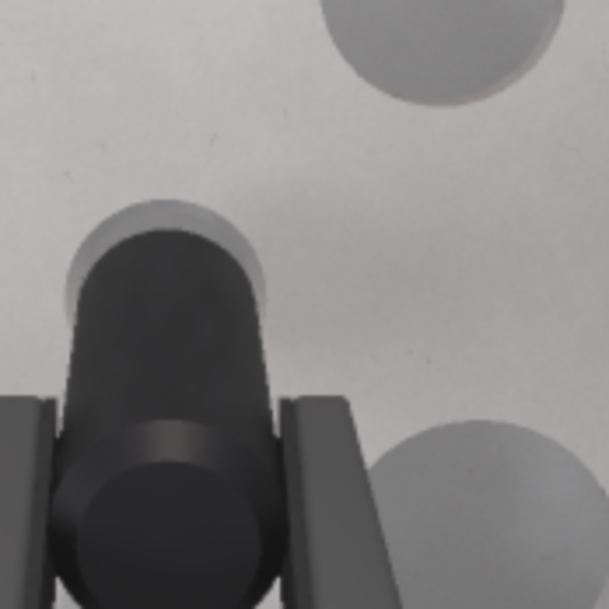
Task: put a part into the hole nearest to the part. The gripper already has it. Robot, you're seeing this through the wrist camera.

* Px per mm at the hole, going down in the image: 10.2
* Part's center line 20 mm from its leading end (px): (167, 393)
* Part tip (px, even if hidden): (166, 308)

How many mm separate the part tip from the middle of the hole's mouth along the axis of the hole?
Hard to tell when looking along the axis: about 0 to 11 mm. A side view would settle it.
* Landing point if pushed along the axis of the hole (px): (166, 286)
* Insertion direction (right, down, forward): [0.00, -0.10, 0.99]
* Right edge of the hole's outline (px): (252, 298)
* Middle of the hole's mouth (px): (165, 298)

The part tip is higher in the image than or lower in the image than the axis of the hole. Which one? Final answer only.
Higher

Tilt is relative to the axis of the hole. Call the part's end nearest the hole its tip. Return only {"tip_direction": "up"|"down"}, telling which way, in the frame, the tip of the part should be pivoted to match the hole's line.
{"tip_direction": "down"}

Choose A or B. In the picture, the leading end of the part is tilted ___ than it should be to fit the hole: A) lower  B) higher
B
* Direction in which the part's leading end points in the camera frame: [0.00, -0.19, 0.98]

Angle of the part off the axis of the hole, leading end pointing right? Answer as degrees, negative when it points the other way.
0
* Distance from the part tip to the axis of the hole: 1 mm
